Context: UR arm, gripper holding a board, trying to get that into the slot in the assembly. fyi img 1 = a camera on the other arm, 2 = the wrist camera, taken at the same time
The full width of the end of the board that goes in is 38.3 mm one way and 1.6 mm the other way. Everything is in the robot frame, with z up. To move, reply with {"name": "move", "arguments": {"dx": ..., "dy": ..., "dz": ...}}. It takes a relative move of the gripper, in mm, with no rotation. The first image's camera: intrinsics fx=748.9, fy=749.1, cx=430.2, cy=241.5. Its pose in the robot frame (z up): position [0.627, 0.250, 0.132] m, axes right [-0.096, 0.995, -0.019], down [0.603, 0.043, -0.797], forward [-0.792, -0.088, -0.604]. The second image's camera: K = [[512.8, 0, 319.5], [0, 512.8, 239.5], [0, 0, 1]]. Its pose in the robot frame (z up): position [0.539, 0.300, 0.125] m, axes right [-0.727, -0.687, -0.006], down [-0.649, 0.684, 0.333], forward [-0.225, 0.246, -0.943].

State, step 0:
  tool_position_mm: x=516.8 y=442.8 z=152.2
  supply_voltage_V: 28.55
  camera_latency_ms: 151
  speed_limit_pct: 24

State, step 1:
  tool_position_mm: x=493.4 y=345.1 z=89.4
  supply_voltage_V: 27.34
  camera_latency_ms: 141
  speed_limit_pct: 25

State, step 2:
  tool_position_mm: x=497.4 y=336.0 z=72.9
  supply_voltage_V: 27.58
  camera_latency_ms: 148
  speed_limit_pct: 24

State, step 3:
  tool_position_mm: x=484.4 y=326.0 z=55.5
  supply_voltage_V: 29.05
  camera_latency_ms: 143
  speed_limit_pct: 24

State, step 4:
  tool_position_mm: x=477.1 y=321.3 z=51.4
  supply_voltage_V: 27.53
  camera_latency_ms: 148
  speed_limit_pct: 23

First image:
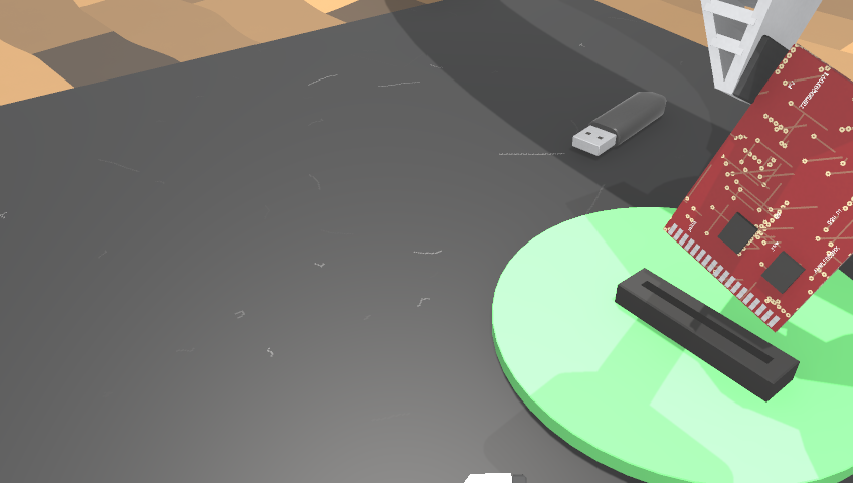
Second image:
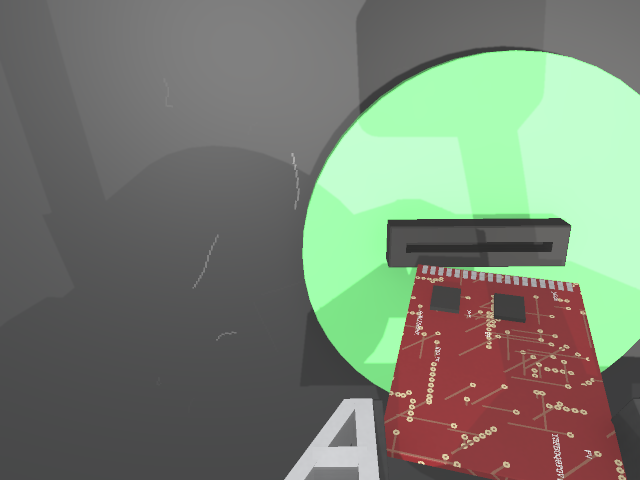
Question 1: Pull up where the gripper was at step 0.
x=516.8 y=442.8 z=152.2

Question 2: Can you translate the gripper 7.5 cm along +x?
{"name": "move", "arguments": {"dx": 75.0, "dy": 0.0, "dz": 0.0}}
